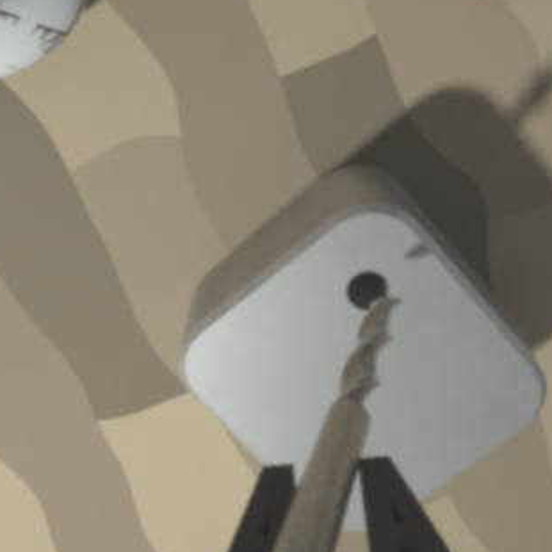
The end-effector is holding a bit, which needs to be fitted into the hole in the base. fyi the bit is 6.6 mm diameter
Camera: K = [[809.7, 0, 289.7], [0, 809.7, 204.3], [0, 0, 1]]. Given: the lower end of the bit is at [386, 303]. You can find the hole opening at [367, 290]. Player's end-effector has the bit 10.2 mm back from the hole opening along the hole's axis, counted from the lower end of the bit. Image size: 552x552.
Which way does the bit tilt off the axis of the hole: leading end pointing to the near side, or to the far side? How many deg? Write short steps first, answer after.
Leading end at [386, 303]
50 mm back along its center line: [338, 448]
If it were straight, that would be at [434, 467]
The difference has a component of 32.8 px to the near side
At about 6.28 px/mm, that's 32.8 / 6.28 = 5.2 mm
Its tail end leans asin(5.2 / 50) = 6° that way, so its leading end points to the far side
So: 6° to the far side
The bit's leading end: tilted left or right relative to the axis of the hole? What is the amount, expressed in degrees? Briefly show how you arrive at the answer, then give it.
Leading end at [386, 303]
50 mm back along its center line: [338, 448]
If it were straight, that would be at [434, 467]
The difference has a component of 87.3 px left
At about 7.44 px/mm, that's 87.3 / 7.44 = 11.7 mm
Its tail end leans asin(11.7 / 50) = 14° that way, so its leading end points right
So: 14° right
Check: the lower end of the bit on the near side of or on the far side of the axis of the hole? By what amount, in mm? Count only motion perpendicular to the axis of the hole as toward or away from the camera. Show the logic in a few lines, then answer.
Leading end at [386, 303], hole at [367, 290]
Gap along the axis ≈ 10.2 mm
Pushed straight in, it lands at [380, 281]
Its miss has a component of 5.8 px to the near side
Scale that way ≈ 4.44 px/mm
Offset = 5.8 / 4.44 = 1.3 mm
So: 1.3 mm to the near side
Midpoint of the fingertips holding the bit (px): [326, 472]
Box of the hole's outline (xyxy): [346, 271, 389, 310]
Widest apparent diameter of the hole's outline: 43 px
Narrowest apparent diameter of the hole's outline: 39 px
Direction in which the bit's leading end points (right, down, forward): [0.24, -0.28, 0.93]
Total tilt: 15°
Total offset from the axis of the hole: 3.2 mm
